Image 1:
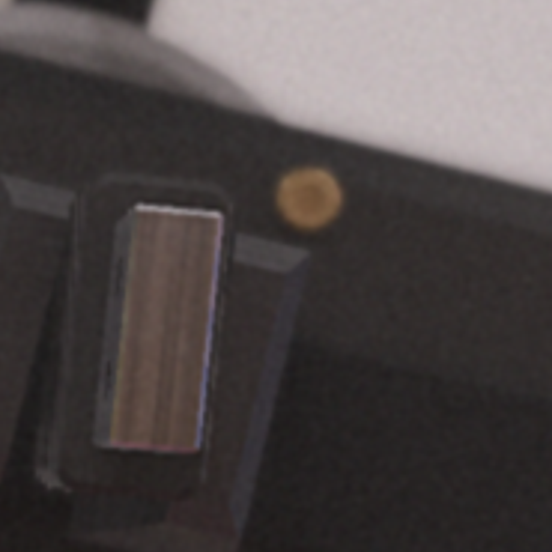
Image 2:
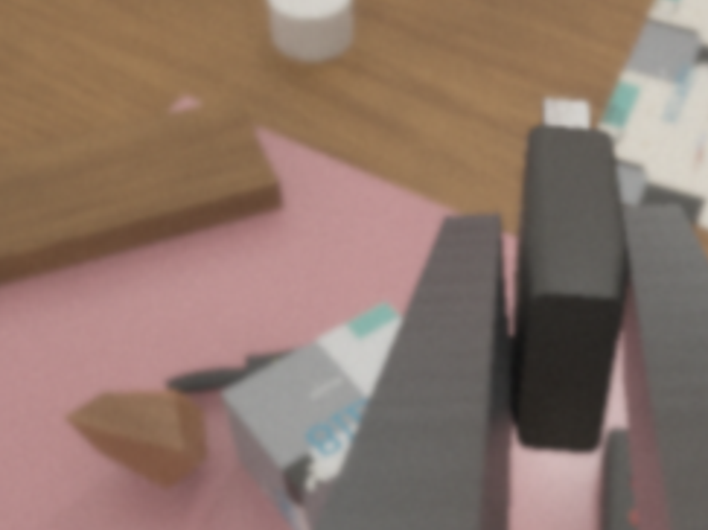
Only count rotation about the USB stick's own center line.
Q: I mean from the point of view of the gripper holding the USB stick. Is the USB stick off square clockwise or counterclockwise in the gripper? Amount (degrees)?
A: 8° clockwise
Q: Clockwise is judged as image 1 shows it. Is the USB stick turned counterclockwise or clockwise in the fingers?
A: Counterclockwise
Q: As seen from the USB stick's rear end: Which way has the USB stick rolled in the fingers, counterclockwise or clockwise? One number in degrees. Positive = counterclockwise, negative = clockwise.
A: -8
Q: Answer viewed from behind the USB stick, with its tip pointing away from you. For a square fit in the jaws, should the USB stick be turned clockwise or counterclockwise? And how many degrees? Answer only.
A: 8° counterclockwise
